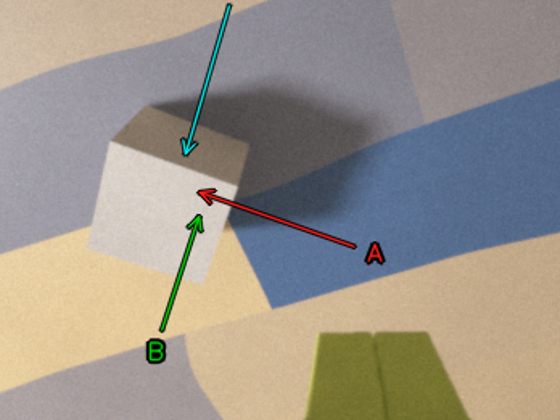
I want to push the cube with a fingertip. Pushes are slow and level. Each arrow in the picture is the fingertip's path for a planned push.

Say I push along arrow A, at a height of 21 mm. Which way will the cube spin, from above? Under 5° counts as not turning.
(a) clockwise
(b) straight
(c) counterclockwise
c
